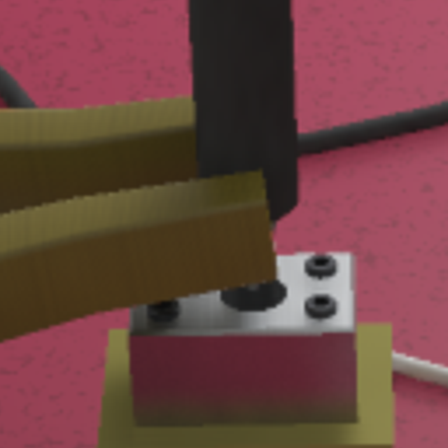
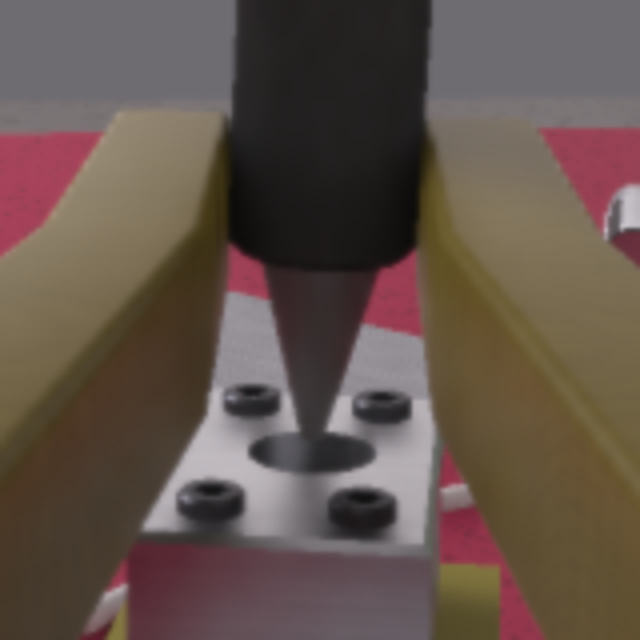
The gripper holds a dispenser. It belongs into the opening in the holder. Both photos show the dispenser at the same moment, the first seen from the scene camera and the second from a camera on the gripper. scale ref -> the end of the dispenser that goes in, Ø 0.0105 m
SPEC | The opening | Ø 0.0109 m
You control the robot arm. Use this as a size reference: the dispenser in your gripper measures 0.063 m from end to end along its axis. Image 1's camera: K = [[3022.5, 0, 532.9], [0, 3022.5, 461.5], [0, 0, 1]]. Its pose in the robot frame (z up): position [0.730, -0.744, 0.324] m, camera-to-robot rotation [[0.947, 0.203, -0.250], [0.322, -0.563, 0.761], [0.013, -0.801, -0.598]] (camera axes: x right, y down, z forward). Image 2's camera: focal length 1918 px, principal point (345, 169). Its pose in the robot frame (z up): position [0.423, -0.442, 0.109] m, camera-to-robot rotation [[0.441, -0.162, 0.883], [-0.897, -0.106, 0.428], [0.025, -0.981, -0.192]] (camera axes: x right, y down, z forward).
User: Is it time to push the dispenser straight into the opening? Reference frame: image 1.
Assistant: Yes. It's lined up and straight, so guide it straight in.
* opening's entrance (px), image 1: (253, 293)
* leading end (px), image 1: (253, 286)
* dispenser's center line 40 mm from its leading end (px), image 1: (243, 70)
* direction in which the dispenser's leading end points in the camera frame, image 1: [-0.02, 0.78, 0.62]
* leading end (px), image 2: (311, 436)
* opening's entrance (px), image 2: (312, 452)
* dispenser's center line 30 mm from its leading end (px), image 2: (330, 82)
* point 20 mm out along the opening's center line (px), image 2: (317, 219)
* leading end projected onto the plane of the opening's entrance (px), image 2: (311, 452)
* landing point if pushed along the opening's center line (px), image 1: (253, 293)
